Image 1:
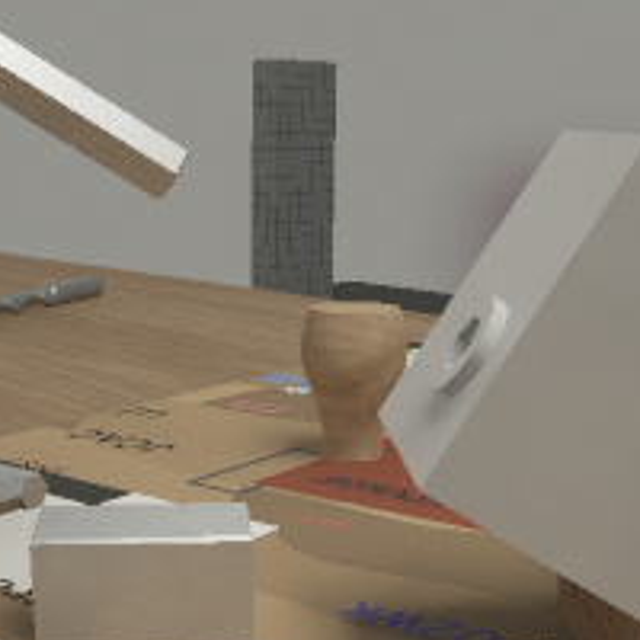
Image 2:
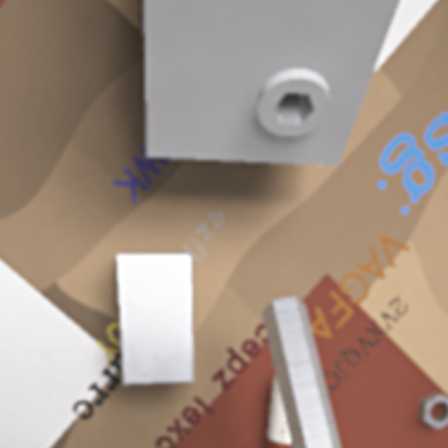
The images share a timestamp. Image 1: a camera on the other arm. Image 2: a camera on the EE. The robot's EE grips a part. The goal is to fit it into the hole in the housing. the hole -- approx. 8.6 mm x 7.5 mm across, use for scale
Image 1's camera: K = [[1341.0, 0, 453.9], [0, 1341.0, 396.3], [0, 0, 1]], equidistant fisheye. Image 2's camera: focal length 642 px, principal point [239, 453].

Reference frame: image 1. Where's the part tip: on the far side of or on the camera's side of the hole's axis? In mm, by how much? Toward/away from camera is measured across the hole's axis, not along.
5.1 mm to the far side
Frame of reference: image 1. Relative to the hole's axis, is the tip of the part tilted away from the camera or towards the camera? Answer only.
Away
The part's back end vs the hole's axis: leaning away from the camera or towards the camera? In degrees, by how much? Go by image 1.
8° towards
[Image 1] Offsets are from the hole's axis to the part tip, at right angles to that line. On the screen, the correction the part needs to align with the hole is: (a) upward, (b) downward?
(a) upward
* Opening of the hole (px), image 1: [462, 342]
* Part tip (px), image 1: [173, 177]
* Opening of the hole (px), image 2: [293, 108]
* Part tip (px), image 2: [282, 306]
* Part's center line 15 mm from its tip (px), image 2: [300, 380]
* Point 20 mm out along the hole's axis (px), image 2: [301, 191]
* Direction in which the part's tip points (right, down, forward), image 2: [-0.19, -0.94, 0.27]
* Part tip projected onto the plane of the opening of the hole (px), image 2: [267, 116]
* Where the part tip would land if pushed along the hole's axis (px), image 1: [446, 349]
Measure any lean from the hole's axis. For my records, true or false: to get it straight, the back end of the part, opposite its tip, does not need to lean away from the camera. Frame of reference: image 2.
True
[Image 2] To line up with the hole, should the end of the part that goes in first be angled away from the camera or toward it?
away
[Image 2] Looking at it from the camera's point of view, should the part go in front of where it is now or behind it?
front
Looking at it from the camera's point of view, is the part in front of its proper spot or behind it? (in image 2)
behind
